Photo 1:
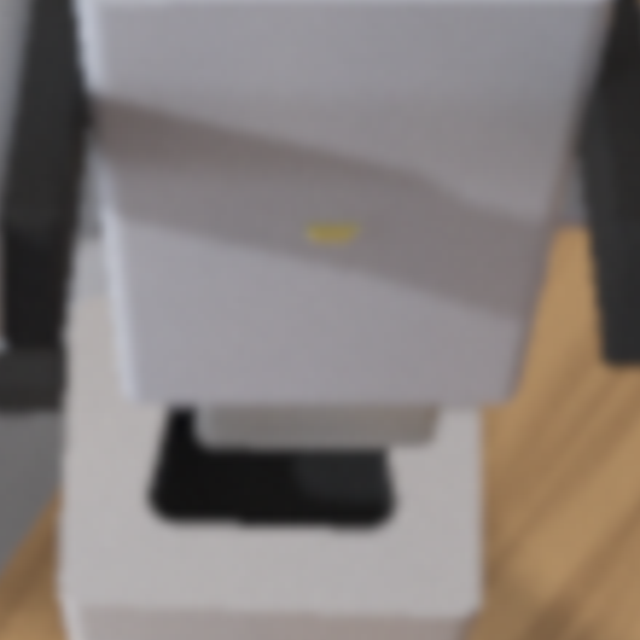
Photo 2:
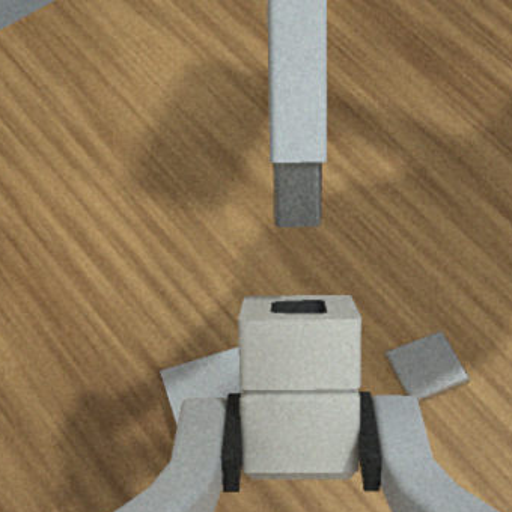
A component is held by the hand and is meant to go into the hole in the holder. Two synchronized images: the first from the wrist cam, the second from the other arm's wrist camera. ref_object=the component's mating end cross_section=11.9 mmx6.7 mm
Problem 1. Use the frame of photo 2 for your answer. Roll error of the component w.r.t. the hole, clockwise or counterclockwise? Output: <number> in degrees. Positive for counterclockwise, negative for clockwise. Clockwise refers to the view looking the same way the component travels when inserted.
+2
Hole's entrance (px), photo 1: (272, 453)
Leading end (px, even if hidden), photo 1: (316, 385)
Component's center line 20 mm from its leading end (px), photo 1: (324, 251)
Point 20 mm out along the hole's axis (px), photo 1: (275, 336)
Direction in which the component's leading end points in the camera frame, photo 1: [0.04, 0.39, 0.92]
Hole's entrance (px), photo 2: (298, 306)
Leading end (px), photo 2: (296, 224)
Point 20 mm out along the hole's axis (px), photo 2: (297, 168)
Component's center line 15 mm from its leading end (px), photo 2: (296, 118)
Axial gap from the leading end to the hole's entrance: 12 mm
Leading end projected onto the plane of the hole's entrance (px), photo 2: (297, 304)
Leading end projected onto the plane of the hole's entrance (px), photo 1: (312, 452)
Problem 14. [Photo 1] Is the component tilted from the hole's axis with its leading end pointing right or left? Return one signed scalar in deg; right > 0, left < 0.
0
